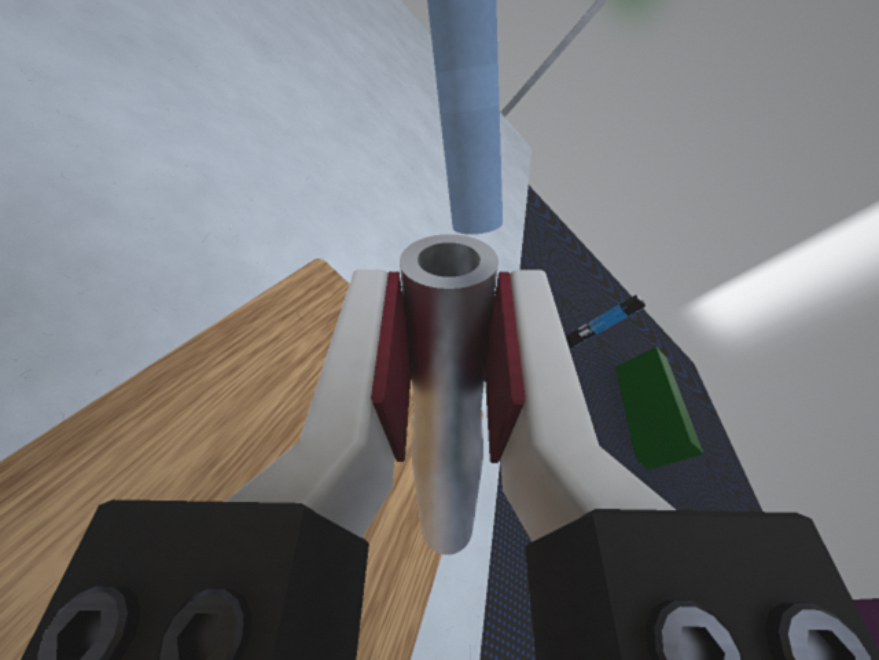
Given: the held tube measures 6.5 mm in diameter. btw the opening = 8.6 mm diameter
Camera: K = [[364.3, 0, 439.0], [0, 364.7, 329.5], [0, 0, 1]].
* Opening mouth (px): (448, 258)
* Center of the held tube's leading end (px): (477, 224)
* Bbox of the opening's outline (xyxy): [417, 242, 480, 277]
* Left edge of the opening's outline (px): (417, 257)
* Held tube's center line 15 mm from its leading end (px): (467, 87)
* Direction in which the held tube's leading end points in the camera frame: [0.13, 0.81, 0.57]
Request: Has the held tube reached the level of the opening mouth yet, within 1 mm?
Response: No
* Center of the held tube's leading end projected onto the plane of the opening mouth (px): (475, 255)
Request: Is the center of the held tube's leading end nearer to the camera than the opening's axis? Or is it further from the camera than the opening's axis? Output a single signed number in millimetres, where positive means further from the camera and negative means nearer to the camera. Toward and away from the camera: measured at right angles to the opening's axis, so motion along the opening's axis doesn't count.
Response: 1.0
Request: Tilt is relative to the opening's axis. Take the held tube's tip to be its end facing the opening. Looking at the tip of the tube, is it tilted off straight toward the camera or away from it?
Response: Toward
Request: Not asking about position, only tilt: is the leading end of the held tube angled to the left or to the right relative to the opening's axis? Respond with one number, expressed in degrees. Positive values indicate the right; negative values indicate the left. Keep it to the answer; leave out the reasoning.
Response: 7
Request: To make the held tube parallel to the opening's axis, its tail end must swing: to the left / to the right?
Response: Right
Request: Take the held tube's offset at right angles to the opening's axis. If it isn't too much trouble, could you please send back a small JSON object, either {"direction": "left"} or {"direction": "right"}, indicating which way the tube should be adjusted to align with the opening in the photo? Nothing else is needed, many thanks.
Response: {"direction": "left"}
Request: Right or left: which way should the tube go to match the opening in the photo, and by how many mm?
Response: Left, 3.7 mm
